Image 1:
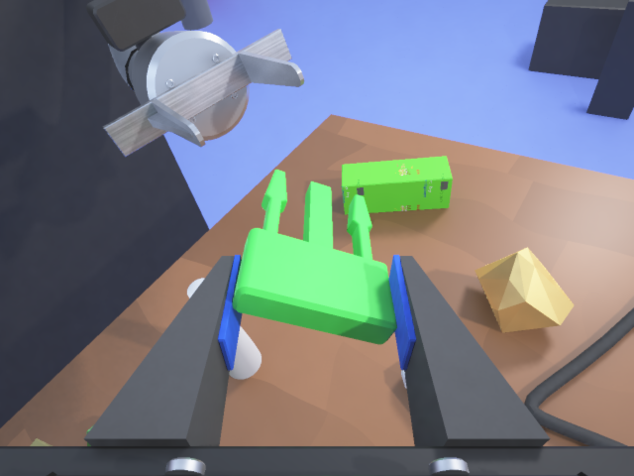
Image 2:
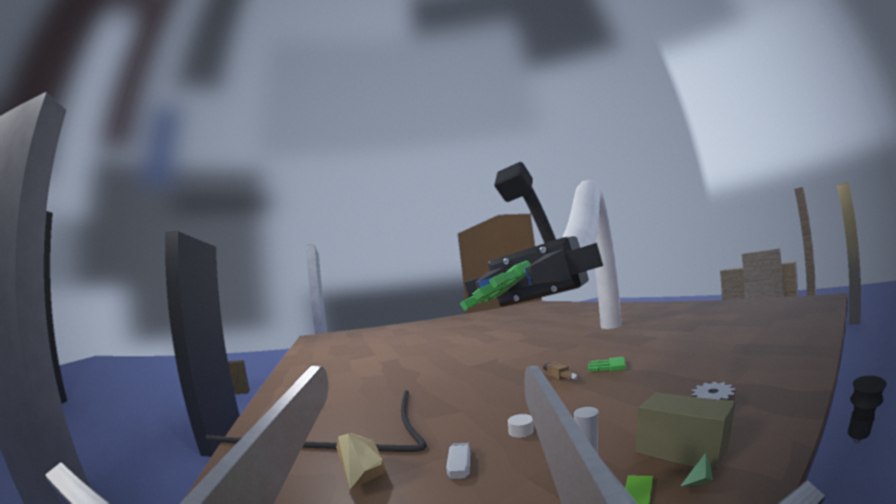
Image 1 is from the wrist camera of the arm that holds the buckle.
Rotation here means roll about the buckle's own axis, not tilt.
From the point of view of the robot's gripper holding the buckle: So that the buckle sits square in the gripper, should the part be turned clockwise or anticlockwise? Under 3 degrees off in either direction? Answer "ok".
anticlockwise

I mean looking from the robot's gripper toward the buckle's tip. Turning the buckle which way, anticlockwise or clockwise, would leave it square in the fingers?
anticlockwise

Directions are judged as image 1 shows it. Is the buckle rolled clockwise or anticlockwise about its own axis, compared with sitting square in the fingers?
clockwise
